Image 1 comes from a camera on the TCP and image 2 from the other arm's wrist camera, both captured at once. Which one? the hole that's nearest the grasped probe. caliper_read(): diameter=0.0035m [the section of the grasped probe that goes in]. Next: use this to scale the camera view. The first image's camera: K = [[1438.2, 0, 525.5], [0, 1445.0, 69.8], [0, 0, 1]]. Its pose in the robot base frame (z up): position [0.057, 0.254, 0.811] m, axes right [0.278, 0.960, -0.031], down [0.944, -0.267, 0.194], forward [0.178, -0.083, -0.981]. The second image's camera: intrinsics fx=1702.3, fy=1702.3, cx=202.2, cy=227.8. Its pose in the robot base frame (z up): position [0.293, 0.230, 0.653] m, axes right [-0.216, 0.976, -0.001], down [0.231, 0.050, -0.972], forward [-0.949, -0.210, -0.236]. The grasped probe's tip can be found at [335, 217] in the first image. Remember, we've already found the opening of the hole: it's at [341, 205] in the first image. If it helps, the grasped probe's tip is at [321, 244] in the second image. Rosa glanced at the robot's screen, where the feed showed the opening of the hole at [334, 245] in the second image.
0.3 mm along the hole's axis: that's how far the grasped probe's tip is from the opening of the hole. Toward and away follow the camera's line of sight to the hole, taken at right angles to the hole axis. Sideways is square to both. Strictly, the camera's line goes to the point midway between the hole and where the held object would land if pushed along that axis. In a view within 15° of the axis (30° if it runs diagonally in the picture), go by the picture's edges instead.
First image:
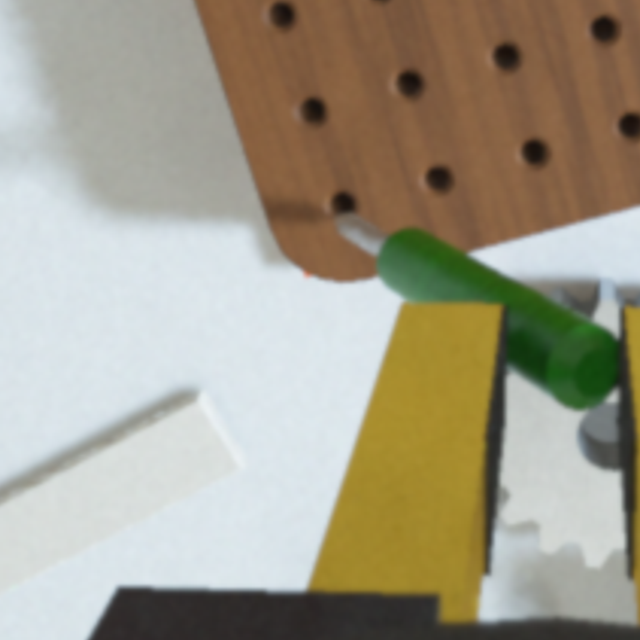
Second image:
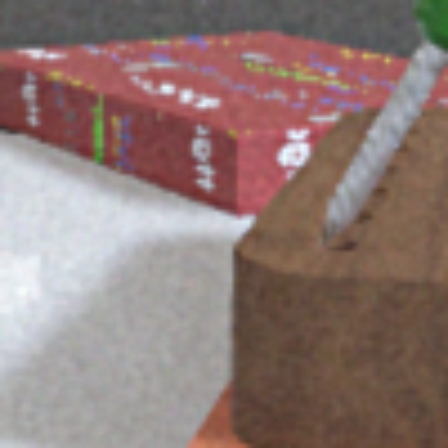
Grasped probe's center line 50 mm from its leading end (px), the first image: [476, 301]
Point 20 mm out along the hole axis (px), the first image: [318, 248]
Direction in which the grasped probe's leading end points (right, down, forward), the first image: [-0.45, -0.11, 0.89]
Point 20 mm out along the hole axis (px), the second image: [338, 71]
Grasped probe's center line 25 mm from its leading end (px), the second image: [431, 58]
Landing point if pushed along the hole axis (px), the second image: [321, 247]
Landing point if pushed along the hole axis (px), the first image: [336, 216]

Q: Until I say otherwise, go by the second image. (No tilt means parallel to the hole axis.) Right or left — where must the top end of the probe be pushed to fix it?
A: It must be pushed to the left.

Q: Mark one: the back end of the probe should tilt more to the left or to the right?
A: left

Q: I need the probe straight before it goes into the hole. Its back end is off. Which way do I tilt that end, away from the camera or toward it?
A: Away from the camera.

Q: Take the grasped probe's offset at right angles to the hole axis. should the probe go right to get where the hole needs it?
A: yes

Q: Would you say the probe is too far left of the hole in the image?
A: Yes
